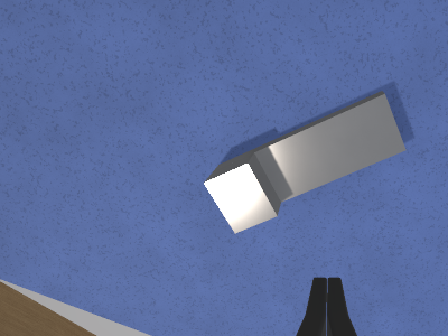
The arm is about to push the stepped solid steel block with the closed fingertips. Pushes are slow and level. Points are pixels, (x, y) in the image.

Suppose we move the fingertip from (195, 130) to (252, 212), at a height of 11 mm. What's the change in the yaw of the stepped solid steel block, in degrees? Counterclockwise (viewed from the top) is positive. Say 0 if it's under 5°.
35
